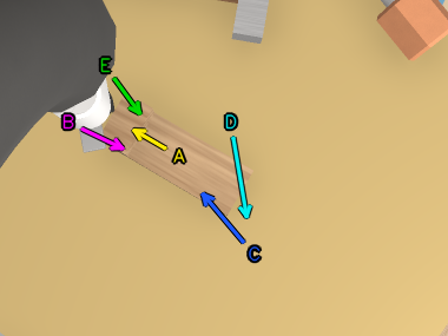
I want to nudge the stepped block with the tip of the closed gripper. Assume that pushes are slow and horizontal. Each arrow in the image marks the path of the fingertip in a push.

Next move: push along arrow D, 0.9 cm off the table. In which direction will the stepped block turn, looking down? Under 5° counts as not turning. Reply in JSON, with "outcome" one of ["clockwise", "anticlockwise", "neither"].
{"outcome": "clockwise"}
